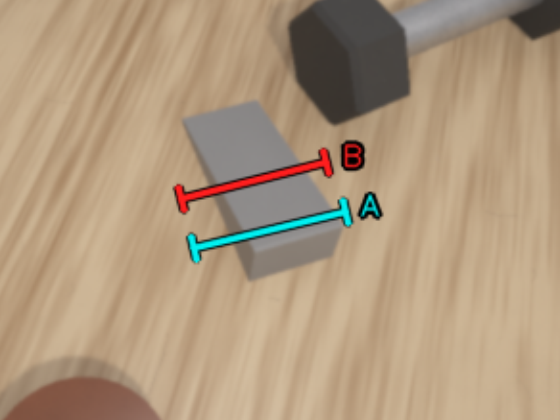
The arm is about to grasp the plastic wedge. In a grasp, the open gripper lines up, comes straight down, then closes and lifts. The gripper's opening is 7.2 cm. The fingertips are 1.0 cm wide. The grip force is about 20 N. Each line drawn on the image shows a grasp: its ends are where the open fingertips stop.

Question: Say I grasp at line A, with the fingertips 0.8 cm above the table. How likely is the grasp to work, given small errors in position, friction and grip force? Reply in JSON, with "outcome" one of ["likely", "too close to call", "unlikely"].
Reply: {"outcome": "likely"}
